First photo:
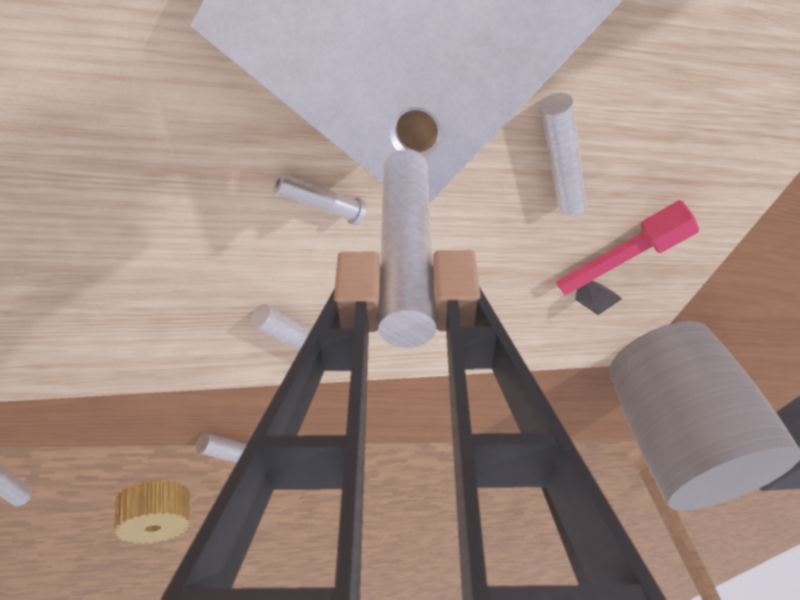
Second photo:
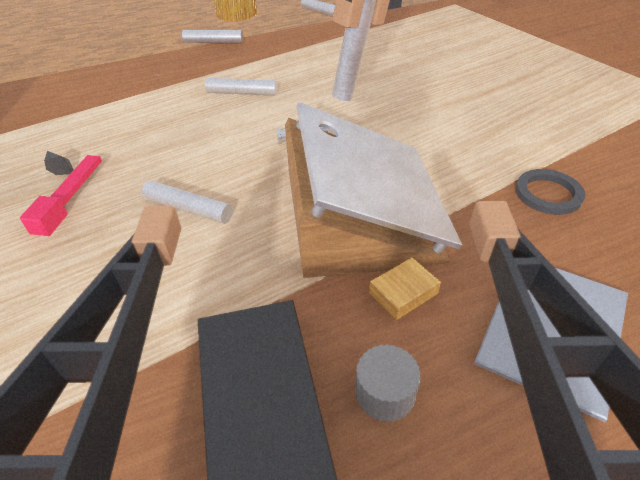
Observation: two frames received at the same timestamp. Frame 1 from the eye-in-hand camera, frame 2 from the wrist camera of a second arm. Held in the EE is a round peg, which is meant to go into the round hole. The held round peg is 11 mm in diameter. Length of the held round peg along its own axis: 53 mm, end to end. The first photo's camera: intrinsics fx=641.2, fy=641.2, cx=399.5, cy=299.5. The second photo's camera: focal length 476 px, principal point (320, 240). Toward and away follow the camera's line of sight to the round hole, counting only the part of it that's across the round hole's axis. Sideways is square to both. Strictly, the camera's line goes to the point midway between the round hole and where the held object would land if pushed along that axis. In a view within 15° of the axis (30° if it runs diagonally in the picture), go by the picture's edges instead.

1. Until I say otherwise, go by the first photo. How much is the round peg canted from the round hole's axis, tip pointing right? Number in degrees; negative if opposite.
-13.4
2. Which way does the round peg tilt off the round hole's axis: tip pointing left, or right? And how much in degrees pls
Left, 13.4°
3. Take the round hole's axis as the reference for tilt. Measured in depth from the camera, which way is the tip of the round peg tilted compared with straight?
Toward the camera
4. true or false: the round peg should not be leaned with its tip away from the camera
false
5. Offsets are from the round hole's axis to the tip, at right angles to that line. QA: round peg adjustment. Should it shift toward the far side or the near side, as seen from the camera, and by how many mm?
Near side, 3 mm
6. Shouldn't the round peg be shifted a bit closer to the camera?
Yes
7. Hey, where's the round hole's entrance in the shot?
(415, 133)
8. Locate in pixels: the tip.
(405, 168)
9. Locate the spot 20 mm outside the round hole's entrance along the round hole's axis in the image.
(404, 159)
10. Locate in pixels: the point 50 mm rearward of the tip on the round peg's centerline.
(407, 317)
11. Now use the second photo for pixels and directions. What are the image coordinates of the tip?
(342, 96)
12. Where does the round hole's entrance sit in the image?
(329, 128)
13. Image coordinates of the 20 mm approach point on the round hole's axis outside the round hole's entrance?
(347, 96)
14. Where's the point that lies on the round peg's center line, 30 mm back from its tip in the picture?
(355, 35)
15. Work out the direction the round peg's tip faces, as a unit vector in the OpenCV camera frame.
[-0.18, 0.77, 0.61]
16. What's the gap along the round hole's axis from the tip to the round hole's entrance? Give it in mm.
18 mm
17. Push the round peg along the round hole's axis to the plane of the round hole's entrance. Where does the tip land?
(326, 125)
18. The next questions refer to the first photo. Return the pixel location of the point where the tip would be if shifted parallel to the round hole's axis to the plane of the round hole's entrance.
(415, 143)
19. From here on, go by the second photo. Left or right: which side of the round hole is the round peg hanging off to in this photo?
left
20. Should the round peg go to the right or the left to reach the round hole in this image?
The right
